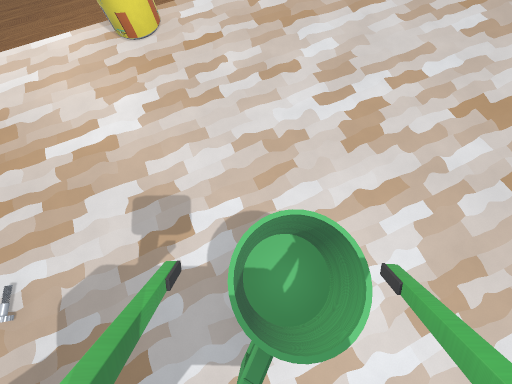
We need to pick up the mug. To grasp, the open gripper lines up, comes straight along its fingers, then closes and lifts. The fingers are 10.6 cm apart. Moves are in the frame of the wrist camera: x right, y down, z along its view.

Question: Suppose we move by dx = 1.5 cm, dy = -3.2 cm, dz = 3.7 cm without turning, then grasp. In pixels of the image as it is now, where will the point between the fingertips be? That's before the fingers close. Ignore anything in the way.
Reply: (295, 203)

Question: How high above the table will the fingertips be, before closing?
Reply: 7.0 cm

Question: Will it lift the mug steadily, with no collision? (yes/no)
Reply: no

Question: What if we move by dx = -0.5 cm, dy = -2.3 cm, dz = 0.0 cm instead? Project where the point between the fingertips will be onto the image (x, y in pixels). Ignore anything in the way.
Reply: (271, 224)

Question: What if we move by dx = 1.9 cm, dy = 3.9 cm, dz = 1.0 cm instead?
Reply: (310, 328)

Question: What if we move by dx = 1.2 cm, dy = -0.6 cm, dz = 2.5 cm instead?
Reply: (294, 245)

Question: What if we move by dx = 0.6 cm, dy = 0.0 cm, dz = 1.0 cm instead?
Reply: (288, 261)
